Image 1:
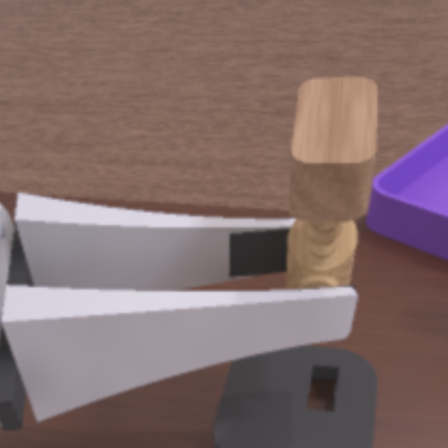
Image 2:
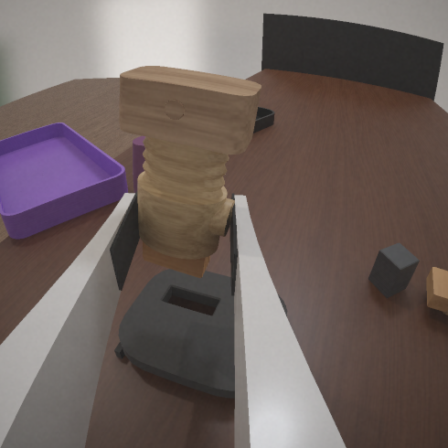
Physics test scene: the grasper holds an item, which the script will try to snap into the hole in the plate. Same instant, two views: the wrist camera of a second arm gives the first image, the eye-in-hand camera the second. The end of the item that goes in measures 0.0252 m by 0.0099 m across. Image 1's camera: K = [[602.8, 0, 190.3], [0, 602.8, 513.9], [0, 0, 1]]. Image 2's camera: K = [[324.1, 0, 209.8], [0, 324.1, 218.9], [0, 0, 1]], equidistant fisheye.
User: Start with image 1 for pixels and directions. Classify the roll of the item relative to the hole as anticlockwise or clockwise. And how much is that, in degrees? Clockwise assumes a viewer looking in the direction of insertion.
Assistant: Anticlockwise, 3°

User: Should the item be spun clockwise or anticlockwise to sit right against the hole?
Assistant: clockwise

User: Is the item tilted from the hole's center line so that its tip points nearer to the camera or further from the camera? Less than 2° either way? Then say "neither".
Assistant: Further

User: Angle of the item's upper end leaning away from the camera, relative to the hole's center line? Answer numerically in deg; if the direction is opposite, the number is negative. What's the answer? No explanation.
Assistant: -7

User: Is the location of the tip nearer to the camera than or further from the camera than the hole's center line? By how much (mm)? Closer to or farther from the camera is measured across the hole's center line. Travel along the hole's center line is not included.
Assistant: Further, 2.1 mm

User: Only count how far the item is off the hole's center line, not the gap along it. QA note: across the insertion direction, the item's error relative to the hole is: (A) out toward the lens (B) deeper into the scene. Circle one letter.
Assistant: B

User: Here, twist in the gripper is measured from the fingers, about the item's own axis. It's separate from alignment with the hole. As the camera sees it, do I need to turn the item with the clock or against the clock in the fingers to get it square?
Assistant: against

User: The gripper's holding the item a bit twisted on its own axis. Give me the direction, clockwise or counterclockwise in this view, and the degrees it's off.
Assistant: Clockwise, 15°

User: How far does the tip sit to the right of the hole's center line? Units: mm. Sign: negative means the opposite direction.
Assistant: -7.0

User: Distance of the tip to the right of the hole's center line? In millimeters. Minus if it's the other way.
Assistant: -7.0
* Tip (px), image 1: [313, 321]
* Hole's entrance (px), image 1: [322, 386]
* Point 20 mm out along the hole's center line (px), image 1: [328, 347]
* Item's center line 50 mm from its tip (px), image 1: [327, 196]
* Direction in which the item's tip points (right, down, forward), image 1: [0.10, 0.47, 0.88]
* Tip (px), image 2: [176, 261]
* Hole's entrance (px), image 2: [190, 299]
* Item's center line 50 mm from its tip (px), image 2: [184, 147]
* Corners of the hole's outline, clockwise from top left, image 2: [170, 285], [219, 299], [212, 315], [161, 300]
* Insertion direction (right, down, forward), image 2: [0.00, 0.82, 0.57]
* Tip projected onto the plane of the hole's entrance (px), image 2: [180, 309]
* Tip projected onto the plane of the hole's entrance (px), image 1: [306, 381]

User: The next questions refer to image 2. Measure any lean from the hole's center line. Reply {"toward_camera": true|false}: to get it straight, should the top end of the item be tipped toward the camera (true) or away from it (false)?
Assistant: {"toward_camera": false}

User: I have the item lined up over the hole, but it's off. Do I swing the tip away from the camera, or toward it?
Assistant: Toward the camera.
